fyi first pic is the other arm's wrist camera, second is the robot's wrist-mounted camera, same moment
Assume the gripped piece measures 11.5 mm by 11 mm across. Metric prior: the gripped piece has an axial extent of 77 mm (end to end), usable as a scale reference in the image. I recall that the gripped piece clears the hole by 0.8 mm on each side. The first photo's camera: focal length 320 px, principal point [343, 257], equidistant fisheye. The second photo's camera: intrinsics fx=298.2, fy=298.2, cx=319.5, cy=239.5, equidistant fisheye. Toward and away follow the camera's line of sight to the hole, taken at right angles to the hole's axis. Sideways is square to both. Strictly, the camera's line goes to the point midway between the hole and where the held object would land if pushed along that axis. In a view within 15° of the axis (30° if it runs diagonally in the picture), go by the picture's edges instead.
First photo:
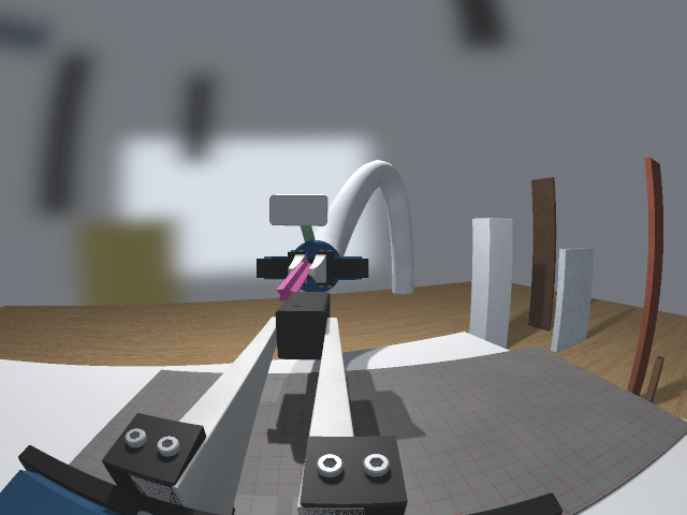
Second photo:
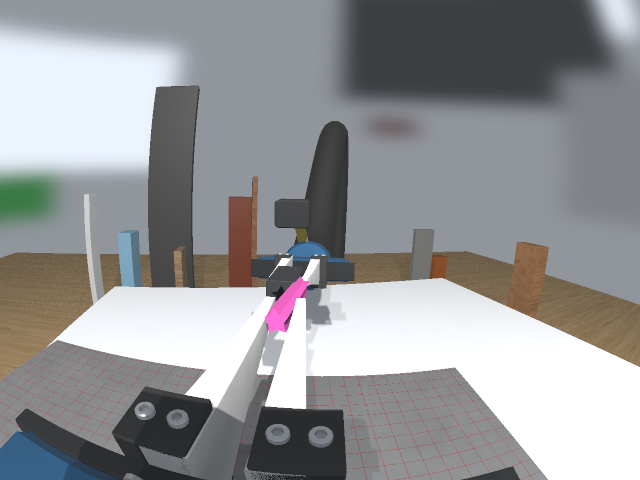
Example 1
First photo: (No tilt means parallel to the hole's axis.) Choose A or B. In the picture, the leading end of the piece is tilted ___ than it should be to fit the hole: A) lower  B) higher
A
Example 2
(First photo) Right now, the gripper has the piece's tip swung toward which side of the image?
Left
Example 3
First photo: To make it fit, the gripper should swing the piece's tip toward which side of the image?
Right
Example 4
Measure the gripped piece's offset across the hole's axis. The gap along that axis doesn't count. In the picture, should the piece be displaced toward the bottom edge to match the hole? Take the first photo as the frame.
Yes
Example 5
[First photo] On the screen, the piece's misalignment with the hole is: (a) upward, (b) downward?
(a) upward
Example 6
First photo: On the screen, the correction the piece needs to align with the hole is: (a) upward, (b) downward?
(b) downward
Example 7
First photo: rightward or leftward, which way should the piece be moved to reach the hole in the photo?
rightward
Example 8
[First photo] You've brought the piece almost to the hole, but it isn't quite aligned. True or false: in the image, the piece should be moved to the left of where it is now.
False
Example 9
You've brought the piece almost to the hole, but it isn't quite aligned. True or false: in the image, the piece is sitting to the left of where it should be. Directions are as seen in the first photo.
True
